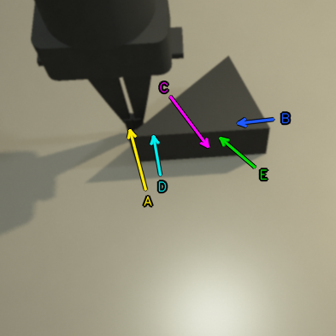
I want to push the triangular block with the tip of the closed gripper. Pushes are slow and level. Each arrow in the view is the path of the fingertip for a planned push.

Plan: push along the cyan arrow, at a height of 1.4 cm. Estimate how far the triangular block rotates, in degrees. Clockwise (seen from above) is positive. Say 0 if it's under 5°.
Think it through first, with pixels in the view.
The push goes from (160, 174) to (153, 136).
In the view, it goes mostly up.
The center of mass is at (210, 119). Projected to the push's height, it's at (210, 124).
The push's line passes left of the center of mass.
Pushing up, left of the center of mass, turns it clockwise.
Answer: 17
